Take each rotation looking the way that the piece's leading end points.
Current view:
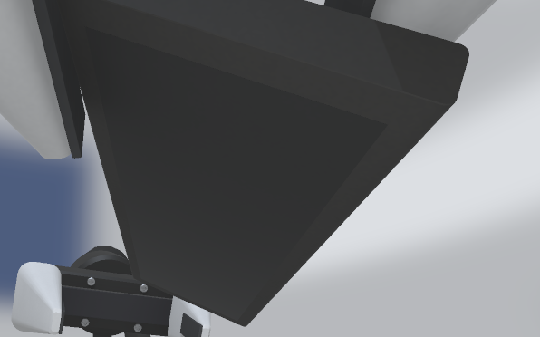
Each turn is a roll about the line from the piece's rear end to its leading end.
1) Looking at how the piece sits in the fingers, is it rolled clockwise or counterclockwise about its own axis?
clockwise

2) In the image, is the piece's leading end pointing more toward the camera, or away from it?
away
